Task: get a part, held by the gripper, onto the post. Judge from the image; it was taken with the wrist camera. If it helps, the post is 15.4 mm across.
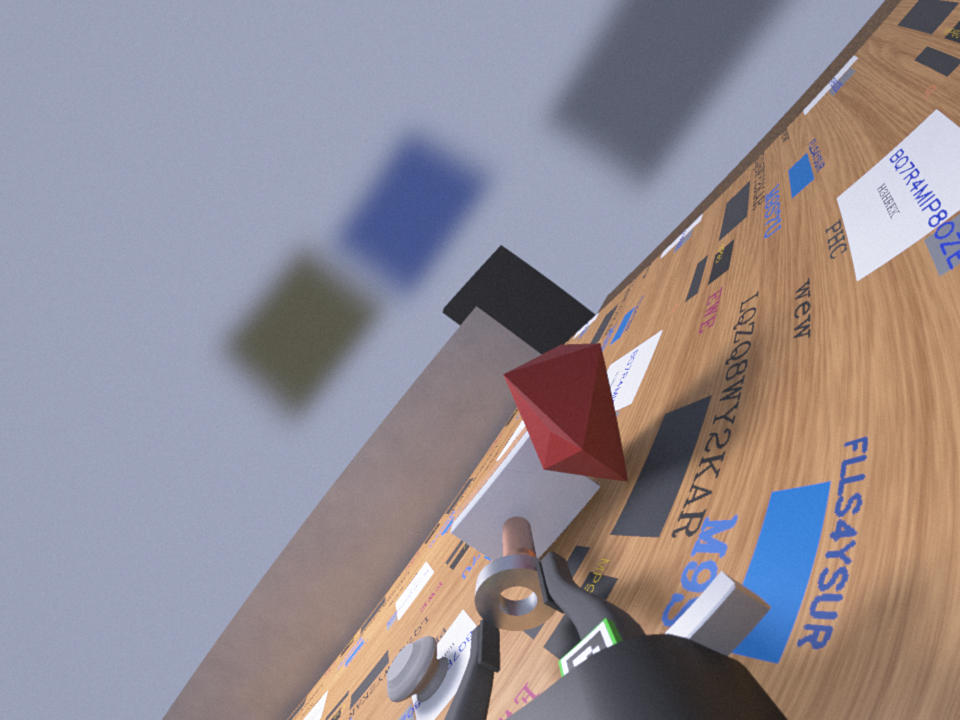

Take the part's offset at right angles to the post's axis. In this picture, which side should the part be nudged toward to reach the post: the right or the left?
It should be nudged toward the right.

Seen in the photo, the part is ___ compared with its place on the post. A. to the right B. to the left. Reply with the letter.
B

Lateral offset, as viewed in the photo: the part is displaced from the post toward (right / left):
Left

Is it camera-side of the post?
No.

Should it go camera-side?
Yes.

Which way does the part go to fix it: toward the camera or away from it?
Toward the camera, 3.5 mm.
